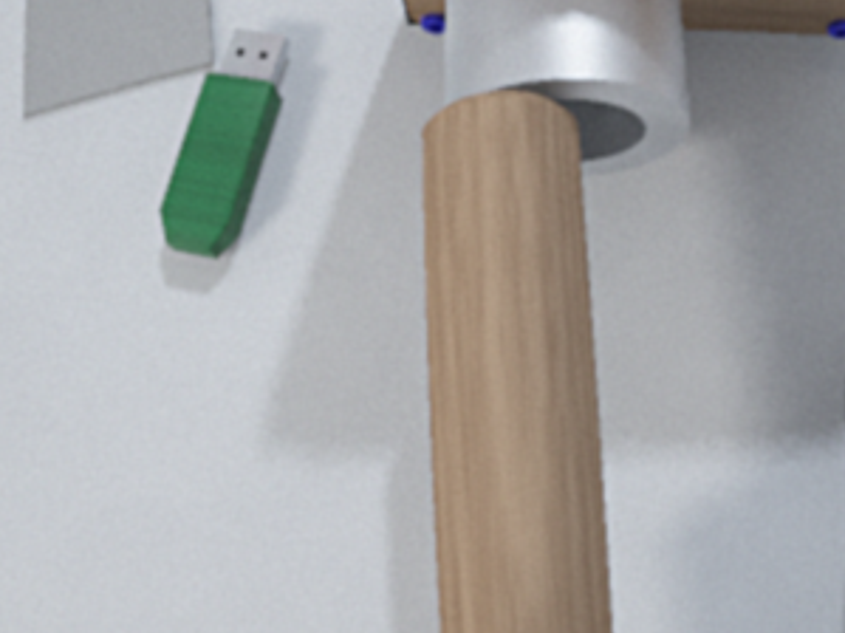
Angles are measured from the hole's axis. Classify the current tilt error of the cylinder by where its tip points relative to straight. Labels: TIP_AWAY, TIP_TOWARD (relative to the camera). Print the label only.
TIP_AWAY
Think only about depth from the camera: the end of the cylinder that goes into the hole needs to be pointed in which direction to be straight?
Toward the camera
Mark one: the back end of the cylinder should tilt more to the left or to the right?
left
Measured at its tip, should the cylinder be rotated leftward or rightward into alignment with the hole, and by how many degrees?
Rightward, 2°
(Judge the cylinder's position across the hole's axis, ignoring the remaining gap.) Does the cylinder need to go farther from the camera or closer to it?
Farther from the camera, by 9 mm.
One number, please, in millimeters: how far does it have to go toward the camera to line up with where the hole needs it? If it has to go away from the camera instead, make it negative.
-9 mm
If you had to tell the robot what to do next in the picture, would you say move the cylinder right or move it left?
I'd say move it right.
